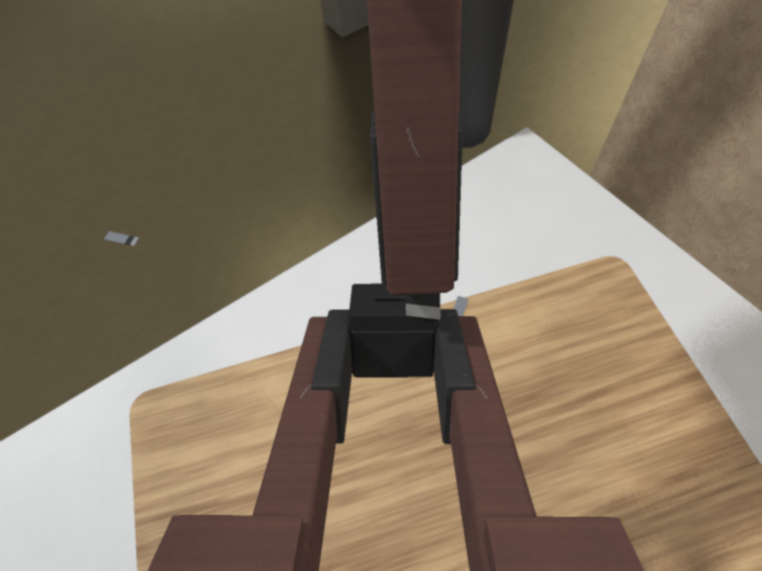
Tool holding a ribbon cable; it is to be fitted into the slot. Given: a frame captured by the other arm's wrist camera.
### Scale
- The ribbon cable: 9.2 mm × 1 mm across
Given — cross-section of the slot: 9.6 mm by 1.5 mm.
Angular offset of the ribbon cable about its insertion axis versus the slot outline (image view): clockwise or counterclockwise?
clockwise
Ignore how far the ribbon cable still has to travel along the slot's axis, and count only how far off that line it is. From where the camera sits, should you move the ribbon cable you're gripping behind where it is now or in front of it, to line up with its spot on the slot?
Behind
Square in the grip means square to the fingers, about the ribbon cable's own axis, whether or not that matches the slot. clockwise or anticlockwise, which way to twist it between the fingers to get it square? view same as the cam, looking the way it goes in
anticlockwise
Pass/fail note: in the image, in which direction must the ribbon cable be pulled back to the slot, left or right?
Left
